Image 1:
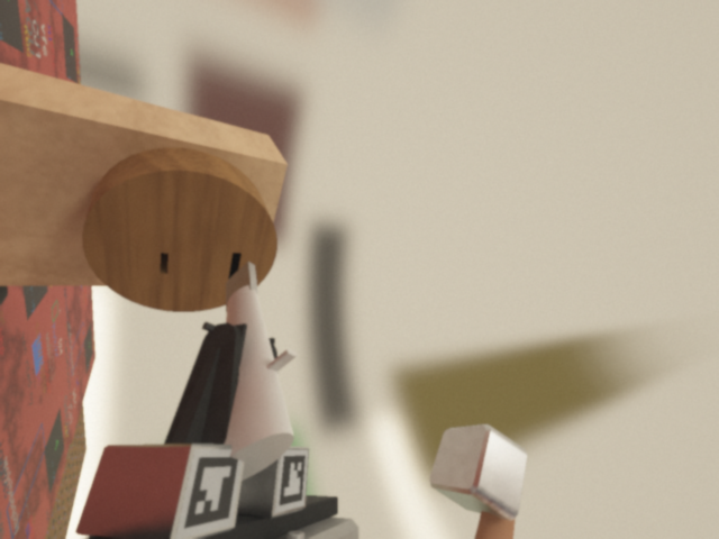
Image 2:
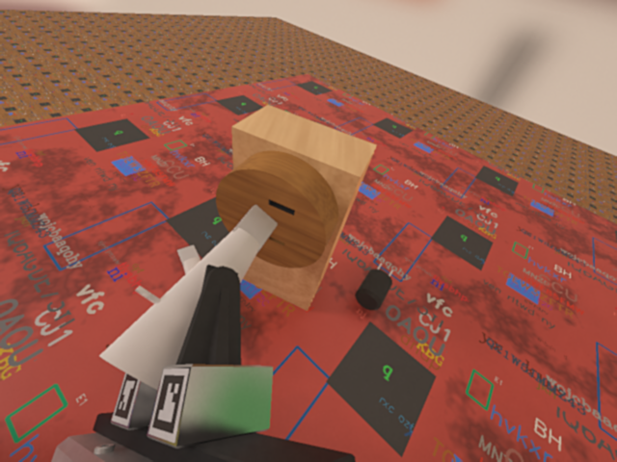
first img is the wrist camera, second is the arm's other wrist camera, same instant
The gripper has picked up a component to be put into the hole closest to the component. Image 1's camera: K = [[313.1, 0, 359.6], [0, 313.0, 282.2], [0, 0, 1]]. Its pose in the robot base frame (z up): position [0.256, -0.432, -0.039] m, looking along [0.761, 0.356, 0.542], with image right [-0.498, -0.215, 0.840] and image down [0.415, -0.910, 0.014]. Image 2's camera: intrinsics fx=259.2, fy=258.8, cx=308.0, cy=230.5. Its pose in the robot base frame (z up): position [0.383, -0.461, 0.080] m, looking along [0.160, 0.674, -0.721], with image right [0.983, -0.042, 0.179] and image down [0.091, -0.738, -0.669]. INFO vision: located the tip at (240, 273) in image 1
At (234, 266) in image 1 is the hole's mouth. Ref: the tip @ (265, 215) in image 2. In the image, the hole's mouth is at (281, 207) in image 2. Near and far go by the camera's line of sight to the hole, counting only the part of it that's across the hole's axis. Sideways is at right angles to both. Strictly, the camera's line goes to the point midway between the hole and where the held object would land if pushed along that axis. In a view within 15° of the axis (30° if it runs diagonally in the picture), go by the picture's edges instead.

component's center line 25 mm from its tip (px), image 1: (242, 314)
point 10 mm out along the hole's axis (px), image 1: (238, 280)
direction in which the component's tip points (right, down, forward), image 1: [-0.31, -0.63, 0.72]
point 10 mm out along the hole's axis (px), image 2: (272, 218)
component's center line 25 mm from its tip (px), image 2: (235, 253)
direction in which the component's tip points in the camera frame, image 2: [0.42, -0.70, 0.58]
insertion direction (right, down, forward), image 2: [0.39, -0.63, 0.68]
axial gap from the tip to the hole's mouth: 9.9 mm
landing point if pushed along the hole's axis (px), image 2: (275, 204)
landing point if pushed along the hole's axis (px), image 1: (236, 259)
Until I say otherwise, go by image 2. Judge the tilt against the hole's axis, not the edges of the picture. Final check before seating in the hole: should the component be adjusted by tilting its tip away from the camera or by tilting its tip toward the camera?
It should be adjusted by tilting its tip 7° away from the camera.
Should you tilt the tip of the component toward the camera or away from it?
away
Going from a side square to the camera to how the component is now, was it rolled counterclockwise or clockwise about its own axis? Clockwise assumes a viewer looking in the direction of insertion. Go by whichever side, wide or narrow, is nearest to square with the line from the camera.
clockwise
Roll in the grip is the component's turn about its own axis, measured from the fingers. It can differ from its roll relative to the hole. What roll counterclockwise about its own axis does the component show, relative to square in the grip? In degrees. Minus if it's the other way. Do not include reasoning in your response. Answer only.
+10
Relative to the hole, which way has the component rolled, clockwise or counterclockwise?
clockwise
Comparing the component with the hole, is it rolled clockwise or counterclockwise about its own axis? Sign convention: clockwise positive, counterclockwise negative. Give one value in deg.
+30
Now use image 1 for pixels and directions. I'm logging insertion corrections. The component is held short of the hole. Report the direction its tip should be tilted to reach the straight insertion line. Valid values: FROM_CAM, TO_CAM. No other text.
TO_CAM
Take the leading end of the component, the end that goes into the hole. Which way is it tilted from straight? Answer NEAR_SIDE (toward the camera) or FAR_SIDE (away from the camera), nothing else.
FAR_SIDE
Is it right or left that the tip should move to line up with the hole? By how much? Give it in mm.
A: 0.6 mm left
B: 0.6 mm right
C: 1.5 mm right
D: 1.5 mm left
D
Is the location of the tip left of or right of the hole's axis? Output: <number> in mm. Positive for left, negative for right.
-1.5
